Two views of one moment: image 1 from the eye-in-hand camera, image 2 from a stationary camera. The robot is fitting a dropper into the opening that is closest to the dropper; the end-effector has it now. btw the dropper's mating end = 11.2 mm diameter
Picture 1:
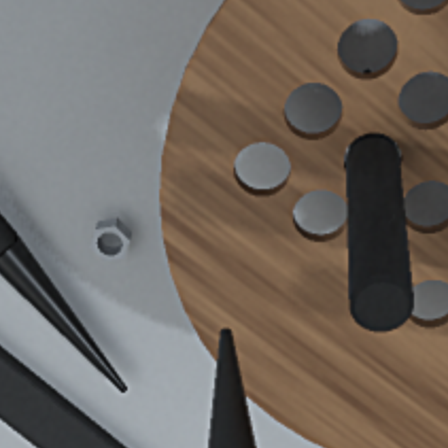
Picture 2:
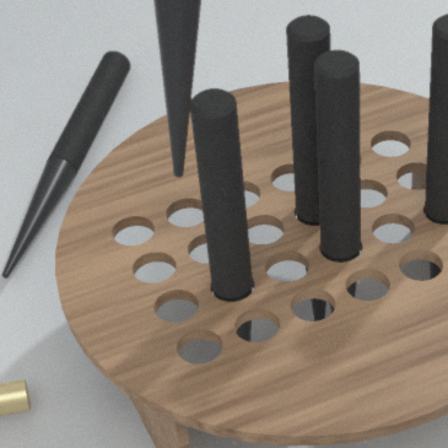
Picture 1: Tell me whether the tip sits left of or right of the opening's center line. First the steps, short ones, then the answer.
Tip at (226, 332), opening at (262, 170)
Gap along the axis ≈ 64.7 mm
Pushed straight in, it lands at (244, 184)
Its miss has a component of 15.7 px left
Scale that way ≈ 4.61 px/mm
Offset = 15.7 / 4.61 = 3.4 mm
=> Left
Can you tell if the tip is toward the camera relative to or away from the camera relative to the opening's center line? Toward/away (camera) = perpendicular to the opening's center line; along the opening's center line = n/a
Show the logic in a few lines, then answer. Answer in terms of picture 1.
Picture 1: tip at (226, 332), opening at (262, 170)
Picture 2: tip at (178, 174), opening at (199, 346)
Let g be the gap along the axis, d the offset away from picture 1's camera, and s the offset to the right in picture 1
s ≈ -3.4 mm
In picture 1 it looks 28.7 mm out along the axis: 0.39 g + 0.92 d + 0.01 s = 28.7
In picture 2 it looks 39.7 mm out along the axis: 0.67 g - 0.48 d + 0.57 s = 39.7
Solving: g = 64.8 mm, d = 3.7 mm
=> Away
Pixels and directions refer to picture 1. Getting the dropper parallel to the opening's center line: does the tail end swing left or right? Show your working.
Tip at (226, 332)
20 mm back along its center line: (229, 398)
If it were straight, that would be at (218, 392)
The difference has a component of 11.6 px right
At about 5.97 px/mm, that's 11.6 / 5.97 = 1.9 mm
Its tail end leans asin(1.9 / 20) = 5° that way, so its tip points left
=> Left
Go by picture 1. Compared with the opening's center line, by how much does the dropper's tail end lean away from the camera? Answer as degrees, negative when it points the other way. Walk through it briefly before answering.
Tip at (226, 332)
20 mm back along its center line: (229, 398)
If it were straight, that would be at (218, 392)
The difference has a component of 5.3 px away from the camera
At about 5.04 px/mm, that's 5.3 / 5.04 = 1.1 mm
Its tail end leans asin(1.1 / 20) = 3° that way, so its tip points toward the camera
=> 3
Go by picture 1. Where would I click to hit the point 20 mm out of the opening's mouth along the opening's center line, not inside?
(258, 209)
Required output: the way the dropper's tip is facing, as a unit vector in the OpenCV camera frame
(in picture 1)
[-0.01, -0.65, 0.76]
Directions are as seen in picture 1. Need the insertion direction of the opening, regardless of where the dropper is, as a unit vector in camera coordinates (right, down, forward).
[0.09, -0.61, 0.79]
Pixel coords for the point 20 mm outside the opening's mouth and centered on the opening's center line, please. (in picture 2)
(192, 294)
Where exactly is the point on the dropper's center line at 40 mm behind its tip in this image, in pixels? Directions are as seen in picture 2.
(177, 22)
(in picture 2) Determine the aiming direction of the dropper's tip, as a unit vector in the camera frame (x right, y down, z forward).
[-0.07, 0.70, 0.71]
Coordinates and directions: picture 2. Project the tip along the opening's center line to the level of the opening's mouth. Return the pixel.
(203, 360)
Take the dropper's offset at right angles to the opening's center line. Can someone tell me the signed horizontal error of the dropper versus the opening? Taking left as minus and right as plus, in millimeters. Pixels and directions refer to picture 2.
+0.6 mm
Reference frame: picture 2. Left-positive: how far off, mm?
-0.6 mm
